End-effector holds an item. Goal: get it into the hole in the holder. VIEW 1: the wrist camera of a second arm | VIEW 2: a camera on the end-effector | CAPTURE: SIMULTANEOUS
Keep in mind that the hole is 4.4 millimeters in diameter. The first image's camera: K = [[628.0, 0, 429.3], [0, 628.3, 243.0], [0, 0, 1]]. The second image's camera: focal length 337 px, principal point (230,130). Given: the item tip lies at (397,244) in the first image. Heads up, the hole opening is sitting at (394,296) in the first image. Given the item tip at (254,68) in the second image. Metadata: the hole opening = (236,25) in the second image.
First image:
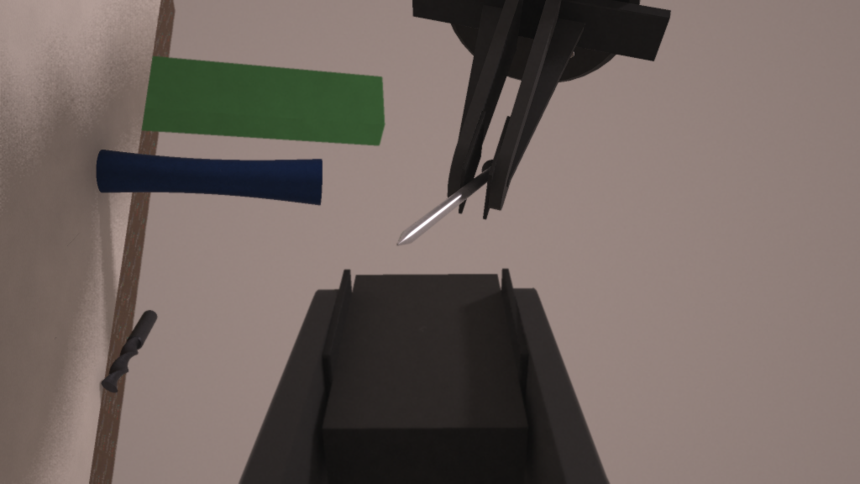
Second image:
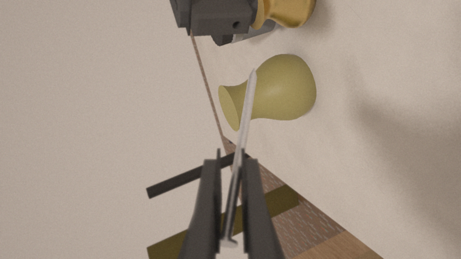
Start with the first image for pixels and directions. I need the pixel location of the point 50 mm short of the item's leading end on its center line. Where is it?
(467,191)
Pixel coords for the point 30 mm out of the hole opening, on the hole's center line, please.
(400,233)
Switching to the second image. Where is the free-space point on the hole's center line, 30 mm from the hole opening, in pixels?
(254,67)
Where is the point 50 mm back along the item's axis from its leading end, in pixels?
(237,168)
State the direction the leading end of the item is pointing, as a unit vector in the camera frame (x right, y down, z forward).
[0.16, -0.82, 0.55]
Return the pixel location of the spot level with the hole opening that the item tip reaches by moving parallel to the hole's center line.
(237,28)
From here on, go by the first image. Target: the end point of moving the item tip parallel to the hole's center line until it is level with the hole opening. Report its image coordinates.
(391,304)
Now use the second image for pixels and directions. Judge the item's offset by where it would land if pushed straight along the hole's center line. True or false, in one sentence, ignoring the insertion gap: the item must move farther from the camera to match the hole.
False, it must not move farther from the camera.
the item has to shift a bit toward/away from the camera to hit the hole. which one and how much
toward, 2 mm
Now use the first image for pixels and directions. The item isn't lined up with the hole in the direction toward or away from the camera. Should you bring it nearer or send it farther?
Nearer
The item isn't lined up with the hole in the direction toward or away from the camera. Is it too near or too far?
Too far
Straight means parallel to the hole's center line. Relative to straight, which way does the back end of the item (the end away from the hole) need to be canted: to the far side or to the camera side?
Camera side
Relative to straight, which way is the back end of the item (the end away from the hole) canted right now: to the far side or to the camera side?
Far side
